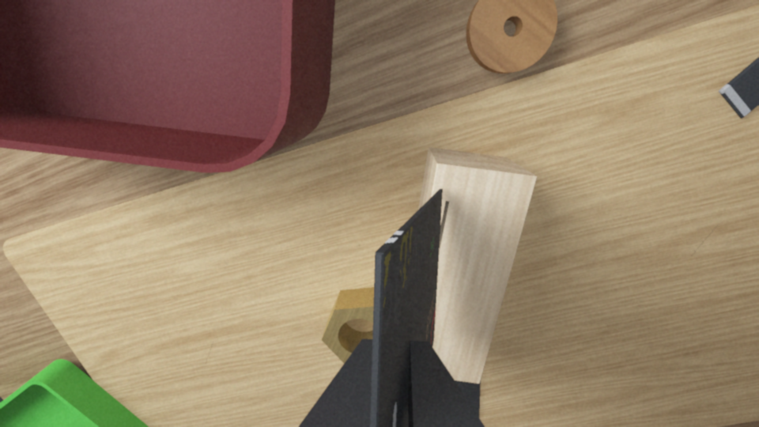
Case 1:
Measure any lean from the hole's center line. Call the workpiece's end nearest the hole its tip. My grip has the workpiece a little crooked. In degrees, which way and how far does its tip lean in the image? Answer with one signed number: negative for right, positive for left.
-8°
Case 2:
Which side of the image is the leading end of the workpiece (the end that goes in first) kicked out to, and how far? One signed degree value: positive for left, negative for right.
-8°
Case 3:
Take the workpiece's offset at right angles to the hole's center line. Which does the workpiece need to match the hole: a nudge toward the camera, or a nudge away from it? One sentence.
It needs a nudge away from the camera.
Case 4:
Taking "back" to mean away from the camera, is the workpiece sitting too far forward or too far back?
too far forward
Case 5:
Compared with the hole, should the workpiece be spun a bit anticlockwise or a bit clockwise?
clockwise
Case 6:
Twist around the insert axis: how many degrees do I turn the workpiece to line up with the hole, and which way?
7°, clockwise
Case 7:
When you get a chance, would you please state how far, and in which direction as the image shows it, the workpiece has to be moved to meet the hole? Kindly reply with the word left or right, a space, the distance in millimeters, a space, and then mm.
left 1 mm
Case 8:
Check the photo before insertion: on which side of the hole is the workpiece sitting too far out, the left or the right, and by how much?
The right, 1 mm
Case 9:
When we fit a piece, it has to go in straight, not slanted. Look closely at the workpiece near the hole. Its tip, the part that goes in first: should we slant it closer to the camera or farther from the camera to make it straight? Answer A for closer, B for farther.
A
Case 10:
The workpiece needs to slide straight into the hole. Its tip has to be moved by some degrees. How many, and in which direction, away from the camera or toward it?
13 degrees, toward the camera.
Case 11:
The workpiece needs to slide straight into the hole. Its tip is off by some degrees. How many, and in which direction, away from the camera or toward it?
13 degrees, away from the camera.
